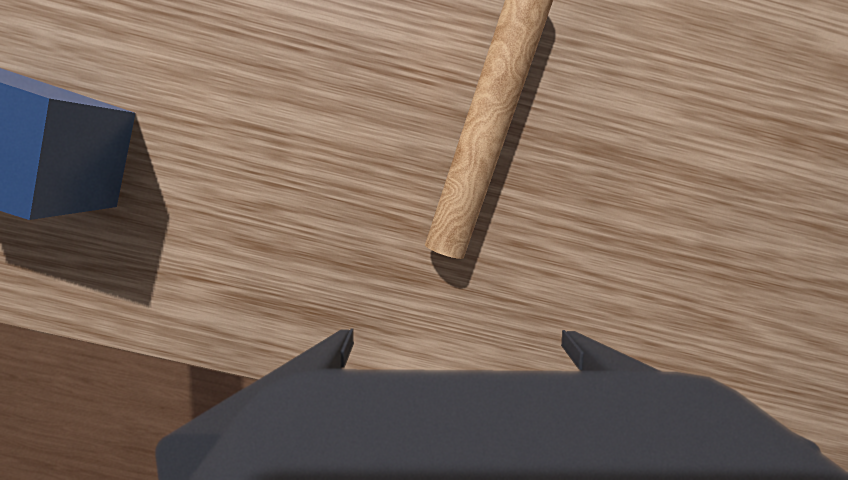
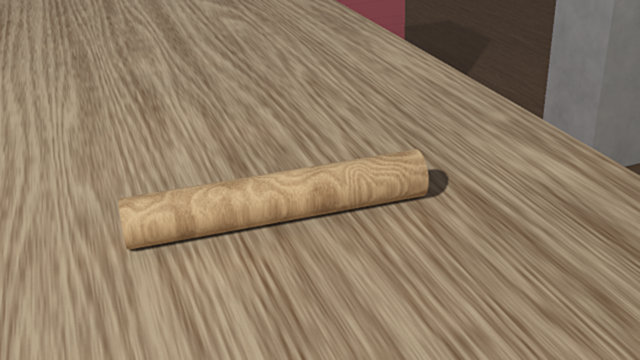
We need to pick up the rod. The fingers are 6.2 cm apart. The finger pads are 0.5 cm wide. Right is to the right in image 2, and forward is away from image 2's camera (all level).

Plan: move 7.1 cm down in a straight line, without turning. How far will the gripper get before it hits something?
All the way
